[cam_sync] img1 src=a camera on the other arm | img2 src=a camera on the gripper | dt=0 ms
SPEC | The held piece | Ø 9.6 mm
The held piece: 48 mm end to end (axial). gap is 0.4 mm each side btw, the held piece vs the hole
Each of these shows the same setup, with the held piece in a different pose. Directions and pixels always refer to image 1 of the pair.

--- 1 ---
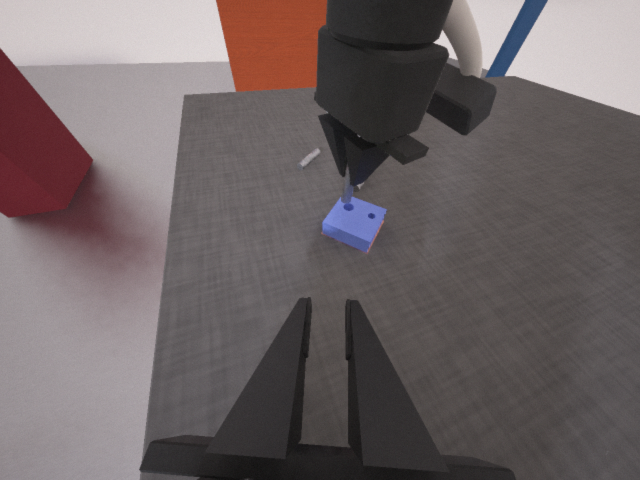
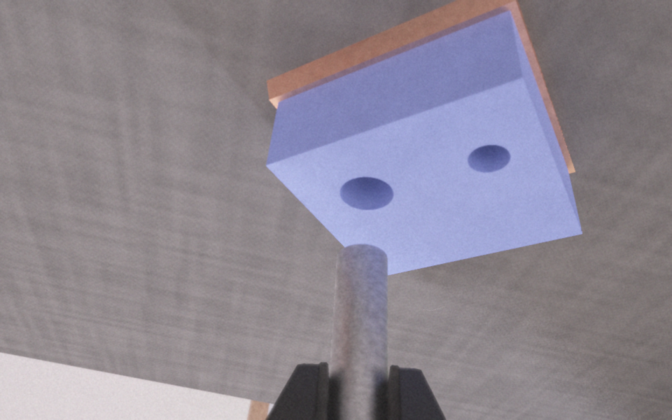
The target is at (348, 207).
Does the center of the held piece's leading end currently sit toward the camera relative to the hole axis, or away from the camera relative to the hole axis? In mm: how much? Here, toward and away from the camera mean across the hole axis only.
3 mm toward
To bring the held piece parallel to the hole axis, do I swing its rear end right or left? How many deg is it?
2° left
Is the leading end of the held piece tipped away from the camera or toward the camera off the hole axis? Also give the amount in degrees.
1° toward
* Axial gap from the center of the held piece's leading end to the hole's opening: 12 mm

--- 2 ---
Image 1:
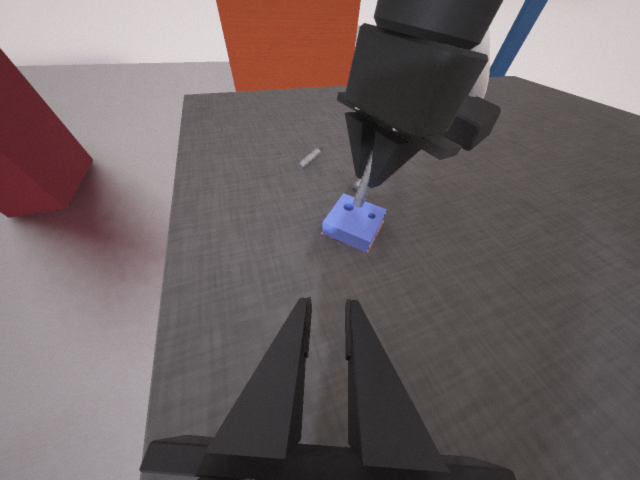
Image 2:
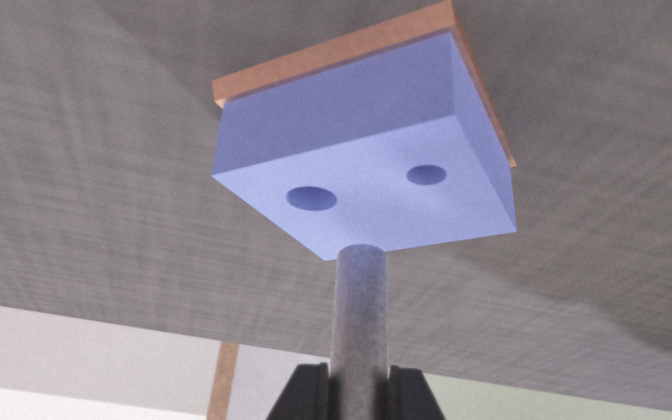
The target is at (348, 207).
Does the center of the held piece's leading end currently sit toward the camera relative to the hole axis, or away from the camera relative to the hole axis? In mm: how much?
7 mm toward
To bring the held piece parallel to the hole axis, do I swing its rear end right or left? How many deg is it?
8° left
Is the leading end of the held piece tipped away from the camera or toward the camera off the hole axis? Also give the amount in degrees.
8° toward
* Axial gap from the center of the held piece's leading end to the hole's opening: 12 mm

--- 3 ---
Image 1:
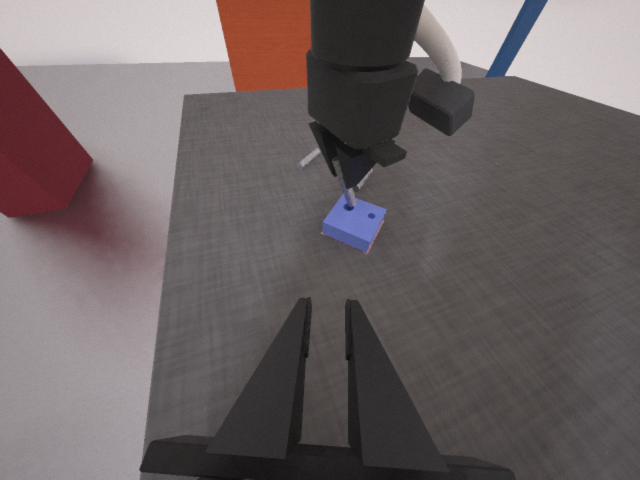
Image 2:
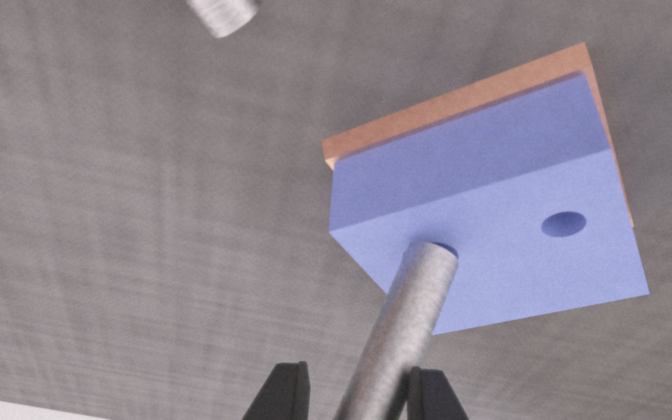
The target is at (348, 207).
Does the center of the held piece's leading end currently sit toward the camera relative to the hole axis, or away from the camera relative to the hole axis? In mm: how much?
3 mm away
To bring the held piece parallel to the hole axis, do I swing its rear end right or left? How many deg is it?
24° right
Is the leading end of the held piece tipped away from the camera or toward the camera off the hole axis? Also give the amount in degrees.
8° toward
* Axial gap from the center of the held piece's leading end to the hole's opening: 2 mm

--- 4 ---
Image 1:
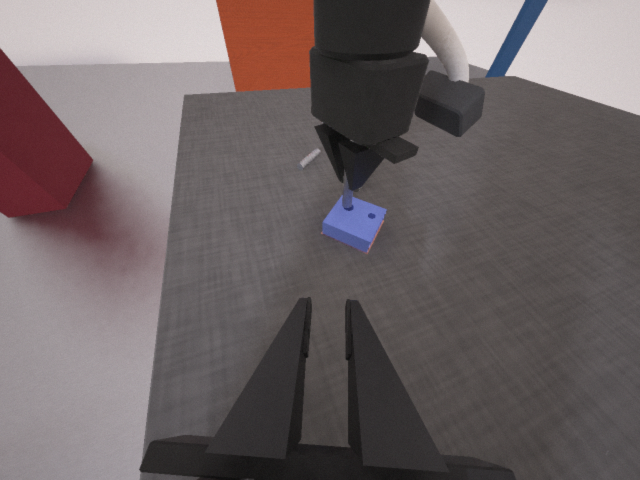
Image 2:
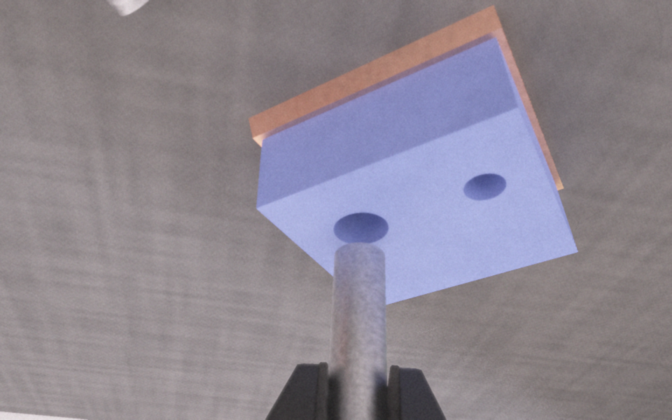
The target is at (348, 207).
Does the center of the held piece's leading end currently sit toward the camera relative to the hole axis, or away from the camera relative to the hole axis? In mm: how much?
2 mm toward
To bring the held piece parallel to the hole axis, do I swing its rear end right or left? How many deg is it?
2° right
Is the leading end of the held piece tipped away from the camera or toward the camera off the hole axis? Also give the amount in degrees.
2° toward
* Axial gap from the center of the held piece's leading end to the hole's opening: 4 mm

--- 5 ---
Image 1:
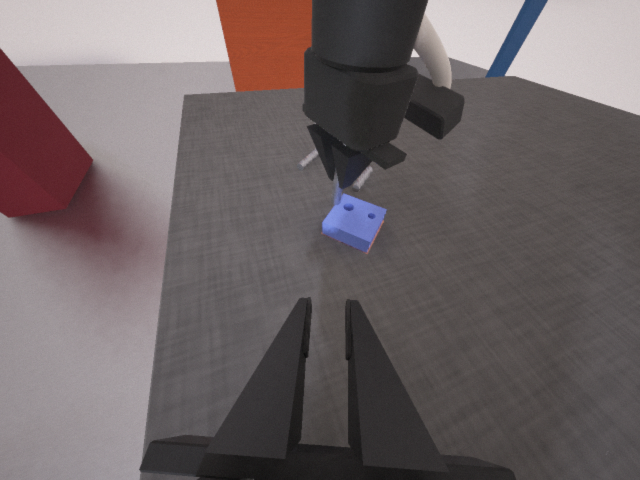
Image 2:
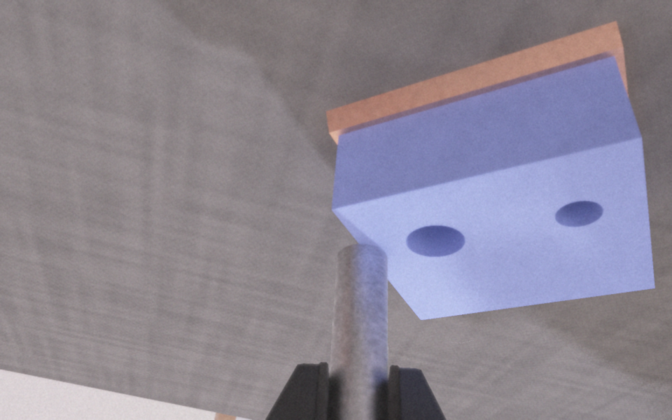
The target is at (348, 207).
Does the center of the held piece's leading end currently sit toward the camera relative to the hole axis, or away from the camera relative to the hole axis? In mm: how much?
5 mm away
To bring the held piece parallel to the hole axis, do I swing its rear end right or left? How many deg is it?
3° left
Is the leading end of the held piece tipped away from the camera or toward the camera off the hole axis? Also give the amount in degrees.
1° toward
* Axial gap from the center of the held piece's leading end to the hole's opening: 0 mm
